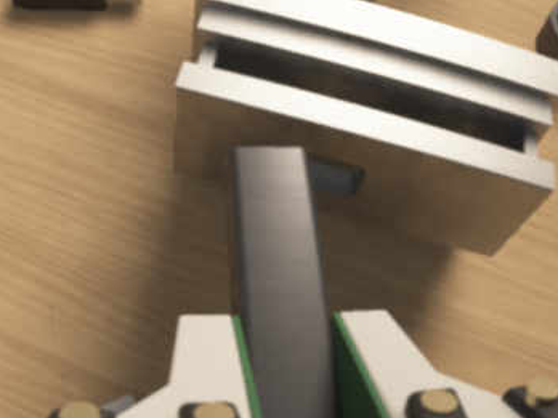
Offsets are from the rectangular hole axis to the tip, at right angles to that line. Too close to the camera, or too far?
Too close.
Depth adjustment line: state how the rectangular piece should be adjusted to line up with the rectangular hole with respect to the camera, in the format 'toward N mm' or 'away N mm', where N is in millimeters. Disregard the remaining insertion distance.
away 14 mm
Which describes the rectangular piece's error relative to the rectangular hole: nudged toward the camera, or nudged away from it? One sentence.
It's nudged toward the camera.
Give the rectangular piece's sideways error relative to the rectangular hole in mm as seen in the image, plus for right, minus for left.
-12 mm
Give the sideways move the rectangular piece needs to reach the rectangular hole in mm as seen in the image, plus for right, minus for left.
+12 mm
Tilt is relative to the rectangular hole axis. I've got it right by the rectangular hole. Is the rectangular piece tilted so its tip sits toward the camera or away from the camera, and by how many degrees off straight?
Tip away from the camera, 2°
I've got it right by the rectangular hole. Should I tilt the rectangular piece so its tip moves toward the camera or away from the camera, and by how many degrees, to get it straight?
Tip toward the camera, 2°
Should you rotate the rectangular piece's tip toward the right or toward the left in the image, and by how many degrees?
Toward the right, 18°
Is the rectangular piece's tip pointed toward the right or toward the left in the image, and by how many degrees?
Toward the left, 18°
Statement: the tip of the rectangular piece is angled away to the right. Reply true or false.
false
